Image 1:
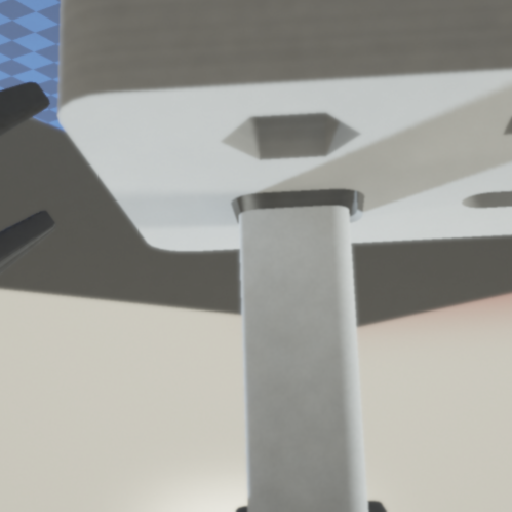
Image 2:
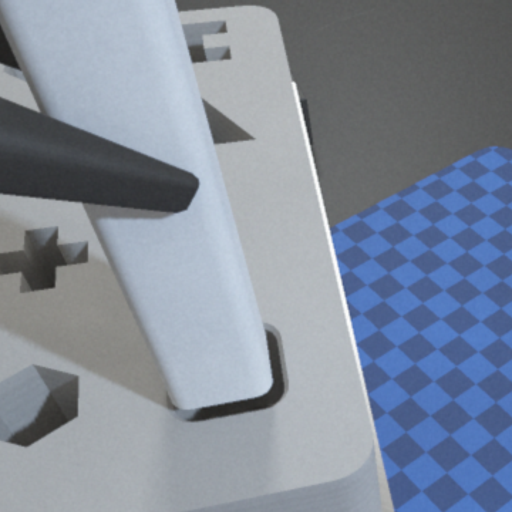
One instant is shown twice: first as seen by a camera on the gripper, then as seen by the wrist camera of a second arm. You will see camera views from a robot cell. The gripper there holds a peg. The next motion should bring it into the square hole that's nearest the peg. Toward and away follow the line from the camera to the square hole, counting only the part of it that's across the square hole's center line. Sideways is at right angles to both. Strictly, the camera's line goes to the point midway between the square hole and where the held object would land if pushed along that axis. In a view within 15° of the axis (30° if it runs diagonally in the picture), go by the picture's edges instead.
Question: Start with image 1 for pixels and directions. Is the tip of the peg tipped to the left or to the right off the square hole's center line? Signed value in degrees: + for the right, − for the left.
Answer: 0
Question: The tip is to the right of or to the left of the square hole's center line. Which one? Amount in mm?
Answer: Left, 0.8 mm
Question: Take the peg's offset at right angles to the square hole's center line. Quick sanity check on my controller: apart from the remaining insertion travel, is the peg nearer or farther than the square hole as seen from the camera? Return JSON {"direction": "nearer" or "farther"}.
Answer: {"direction": "nearer"}
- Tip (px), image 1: (295, 223)
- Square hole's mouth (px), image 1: (298, 210)
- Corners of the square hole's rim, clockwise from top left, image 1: (233, 195), (360, 188), (356, 223), (244, 229)
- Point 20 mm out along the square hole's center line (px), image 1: (303, 314)
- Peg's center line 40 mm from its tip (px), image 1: (305, 441)
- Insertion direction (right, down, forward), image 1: [-0.04, -0.96, 0.28]
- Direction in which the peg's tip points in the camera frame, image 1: [-0.04, -0.96, 0.29]
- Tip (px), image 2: (219, 365)
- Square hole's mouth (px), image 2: (226, 369)
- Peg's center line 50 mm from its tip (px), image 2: (149, 168)
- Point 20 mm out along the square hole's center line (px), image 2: (204, 304)
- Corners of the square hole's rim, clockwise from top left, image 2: (168, 339), (274, 321), (286, 401), (173, 422)
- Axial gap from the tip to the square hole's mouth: 2.7 mm
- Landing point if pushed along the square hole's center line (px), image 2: (222, 373)
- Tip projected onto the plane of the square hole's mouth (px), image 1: (294, 209)
